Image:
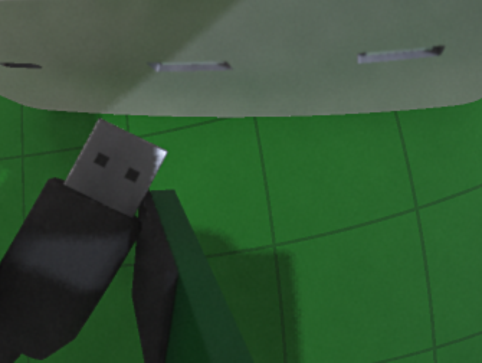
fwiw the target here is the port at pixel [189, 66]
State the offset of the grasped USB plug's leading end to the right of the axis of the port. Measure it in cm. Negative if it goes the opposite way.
-0.74

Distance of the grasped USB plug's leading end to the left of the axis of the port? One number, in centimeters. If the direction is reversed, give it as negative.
0.74

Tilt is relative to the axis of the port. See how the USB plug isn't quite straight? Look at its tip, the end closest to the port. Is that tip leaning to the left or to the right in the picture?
Right

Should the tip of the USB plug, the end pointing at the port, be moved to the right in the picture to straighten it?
No

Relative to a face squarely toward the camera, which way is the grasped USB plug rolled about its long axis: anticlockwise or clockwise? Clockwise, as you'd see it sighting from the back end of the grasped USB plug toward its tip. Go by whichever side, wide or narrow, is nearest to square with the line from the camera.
clockwise

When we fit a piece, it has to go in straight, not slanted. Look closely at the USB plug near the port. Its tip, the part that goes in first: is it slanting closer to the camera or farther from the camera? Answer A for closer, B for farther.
A

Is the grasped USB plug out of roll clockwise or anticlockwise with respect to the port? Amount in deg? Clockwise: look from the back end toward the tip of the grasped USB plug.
clockwise, 30°

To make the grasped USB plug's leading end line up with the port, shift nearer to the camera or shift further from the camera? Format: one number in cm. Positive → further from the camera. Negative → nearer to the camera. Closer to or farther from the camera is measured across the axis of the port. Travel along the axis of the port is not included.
-0.79

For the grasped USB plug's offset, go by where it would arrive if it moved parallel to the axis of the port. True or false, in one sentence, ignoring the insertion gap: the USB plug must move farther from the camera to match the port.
False, it must not move farther from the camera.
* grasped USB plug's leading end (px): (133, 134)
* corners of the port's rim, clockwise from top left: (145, 62), (226, 60), (233, 69), (156, 71)
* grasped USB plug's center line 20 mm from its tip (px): (73, 242)
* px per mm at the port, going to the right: 6.7
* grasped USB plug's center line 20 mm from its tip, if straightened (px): (113, 258)
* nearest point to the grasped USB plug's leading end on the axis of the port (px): (183, 132)
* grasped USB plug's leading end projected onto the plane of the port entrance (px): (141, 75)
